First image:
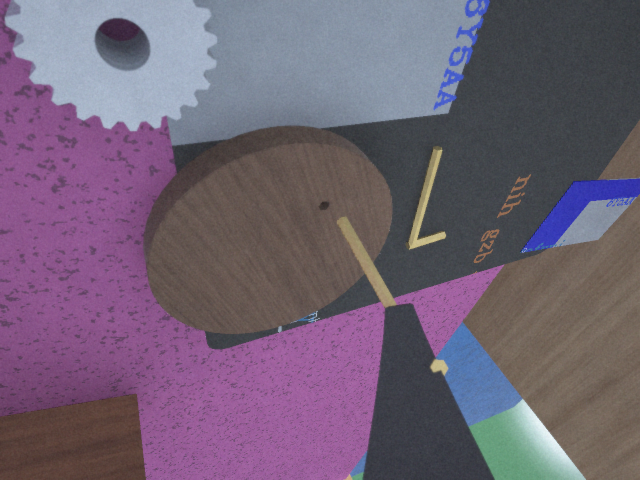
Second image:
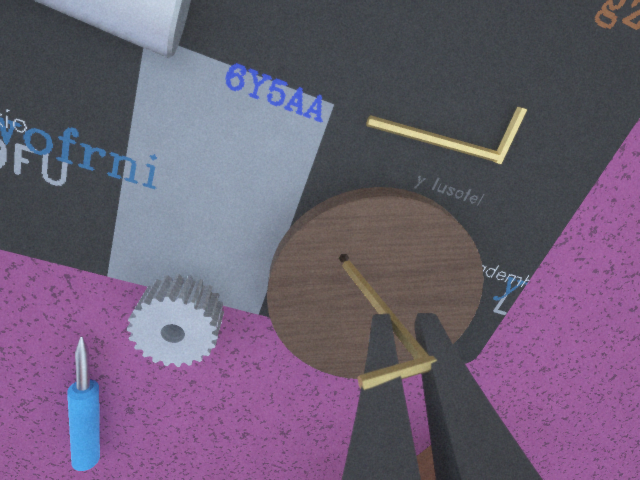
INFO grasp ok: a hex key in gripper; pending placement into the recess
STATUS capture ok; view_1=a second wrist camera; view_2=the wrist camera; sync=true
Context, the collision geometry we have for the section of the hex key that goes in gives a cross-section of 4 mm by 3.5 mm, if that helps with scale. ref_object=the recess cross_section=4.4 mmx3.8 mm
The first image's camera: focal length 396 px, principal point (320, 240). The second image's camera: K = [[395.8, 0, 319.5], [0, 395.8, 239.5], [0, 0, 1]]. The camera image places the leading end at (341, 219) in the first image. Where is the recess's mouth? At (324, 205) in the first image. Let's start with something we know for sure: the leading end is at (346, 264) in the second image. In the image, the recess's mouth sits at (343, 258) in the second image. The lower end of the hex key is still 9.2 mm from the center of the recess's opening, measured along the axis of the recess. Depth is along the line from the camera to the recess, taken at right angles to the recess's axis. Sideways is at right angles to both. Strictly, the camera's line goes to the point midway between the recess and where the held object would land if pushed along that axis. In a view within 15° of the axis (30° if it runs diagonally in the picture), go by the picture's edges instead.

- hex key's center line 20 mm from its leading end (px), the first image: (370, 270)
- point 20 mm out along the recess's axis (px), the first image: (349, 244)
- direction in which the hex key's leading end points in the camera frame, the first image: [-0.42, -0.81, 0.41]
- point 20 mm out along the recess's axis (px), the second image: (350, 285)
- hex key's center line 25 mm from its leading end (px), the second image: (376, 301)
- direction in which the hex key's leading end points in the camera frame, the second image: [-0.33, -0.43, 0.84]
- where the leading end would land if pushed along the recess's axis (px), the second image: (343, 253)
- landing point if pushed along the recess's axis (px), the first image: (330, 202)
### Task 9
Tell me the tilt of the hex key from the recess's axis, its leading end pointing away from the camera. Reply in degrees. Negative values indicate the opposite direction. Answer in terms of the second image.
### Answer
-5
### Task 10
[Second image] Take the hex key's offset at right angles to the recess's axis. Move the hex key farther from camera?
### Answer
Yes
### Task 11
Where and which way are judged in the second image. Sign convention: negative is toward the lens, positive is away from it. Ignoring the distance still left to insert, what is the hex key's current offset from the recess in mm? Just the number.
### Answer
-2
